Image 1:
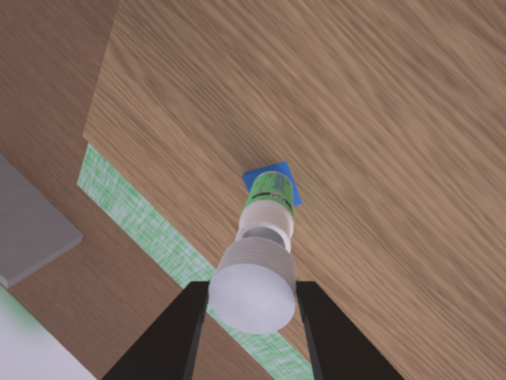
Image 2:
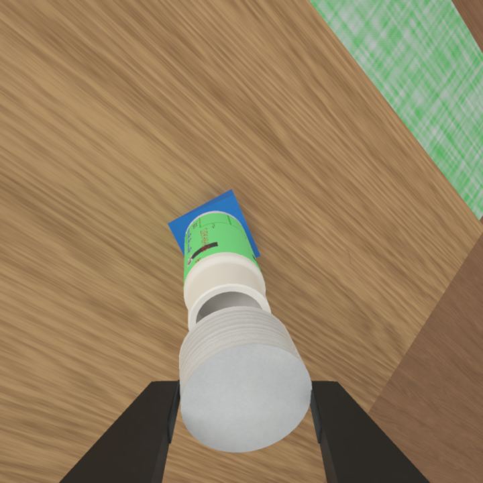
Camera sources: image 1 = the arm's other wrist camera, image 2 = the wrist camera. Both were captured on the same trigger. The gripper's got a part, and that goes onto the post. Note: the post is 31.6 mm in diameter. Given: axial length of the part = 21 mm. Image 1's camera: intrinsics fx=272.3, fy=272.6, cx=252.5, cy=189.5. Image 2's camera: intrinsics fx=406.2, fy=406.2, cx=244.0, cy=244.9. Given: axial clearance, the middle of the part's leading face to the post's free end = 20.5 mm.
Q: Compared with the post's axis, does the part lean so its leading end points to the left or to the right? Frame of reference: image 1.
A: right

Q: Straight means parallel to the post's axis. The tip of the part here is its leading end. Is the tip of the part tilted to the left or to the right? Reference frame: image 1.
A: The tip is tilted to the right.

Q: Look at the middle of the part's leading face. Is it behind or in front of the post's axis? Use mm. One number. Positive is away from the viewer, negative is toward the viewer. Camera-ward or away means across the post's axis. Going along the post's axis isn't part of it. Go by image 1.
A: 0
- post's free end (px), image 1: x=262, y=247
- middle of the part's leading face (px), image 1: x=258, y=269
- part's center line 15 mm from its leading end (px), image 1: x=253, y=290
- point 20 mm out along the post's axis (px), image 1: x=258, y=269
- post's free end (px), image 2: x=230, y=322
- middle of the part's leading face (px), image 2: x=236, y=356
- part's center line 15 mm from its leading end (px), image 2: x=244, y=386
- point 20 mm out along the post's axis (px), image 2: x=236, y=354
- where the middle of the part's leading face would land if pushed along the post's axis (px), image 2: x=230, y=322
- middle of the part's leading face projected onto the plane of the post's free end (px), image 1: x=262, y=246
